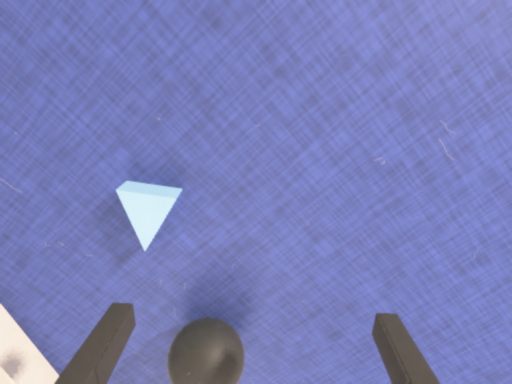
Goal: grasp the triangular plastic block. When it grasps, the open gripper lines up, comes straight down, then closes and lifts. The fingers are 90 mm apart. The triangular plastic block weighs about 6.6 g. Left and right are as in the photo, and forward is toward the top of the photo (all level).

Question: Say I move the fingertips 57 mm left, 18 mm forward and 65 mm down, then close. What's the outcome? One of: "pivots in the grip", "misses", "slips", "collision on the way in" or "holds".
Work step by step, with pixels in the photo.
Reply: Open fingertips: (71, 202) and (234, 208)
Their height above the table: 4 mm
Way in: clear.
The fingers overlap it by 10 mm from their tips.
Width at the pads: 25 mm
Once gripped, the pads press on it about 25° from head-on.
Weight: about 6.6 g
Center of mass: (150, 208), 1 mm horizontally from the middle of where it's gripped
The pads can hold that.
Answer: holds

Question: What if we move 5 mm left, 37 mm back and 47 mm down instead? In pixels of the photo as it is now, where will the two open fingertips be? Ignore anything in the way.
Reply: (167, 306) and (328, 312)

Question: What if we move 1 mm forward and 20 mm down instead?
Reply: (151, 280) and (359, 288)
